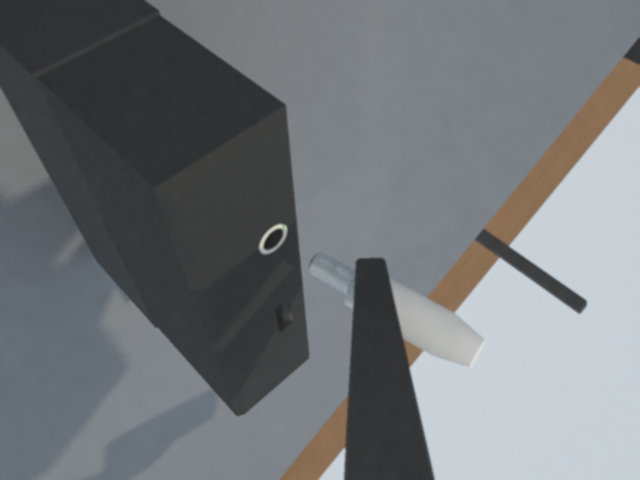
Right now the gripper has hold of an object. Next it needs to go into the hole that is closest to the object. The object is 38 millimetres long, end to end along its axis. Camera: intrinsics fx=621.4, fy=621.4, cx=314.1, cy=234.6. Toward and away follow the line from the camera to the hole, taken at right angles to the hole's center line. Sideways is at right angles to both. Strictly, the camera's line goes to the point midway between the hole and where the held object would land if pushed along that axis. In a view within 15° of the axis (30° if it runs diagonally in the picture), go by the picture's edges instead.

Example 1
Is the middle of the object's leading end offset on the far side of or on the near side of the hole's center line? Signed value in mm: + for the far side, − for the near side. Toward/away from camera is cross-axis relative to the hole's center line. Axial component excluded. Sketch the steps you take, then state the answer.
Leading end at (314, 261), hole at (273, 239)
Gap along the axis ≈ 8.9 mm
Pushed straight in, it lands at (286, 237)
Its miss has a component of 8.9 px to the far side
Scale that way ≈ 2.29 px/mm
Offset = 8.9 / 2.29 = 3.9 mm
So: 3.9
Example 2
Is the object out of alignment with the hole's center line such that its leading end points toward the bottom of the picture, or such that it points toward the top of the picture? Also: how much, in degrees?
10° down
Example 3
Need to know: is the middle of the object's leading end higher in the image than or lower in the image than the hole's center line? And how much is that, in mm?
2.2 mm higher
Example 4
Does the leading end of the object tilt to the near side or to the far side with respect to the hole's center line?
Near side
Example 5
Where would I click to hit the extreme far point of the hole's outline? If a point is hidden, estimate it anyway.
(278, 243)
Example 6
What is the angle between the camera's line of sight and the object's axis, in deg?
68
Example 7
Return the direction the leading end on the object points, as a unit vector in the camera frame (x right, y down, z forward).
[-0.81, -0.44, 0.40]
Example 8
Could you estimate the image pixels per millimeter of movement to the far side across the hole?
2.4
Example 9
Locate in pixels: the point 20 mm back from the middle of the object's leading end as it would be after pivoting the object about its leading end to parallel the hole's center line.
(383, 320)
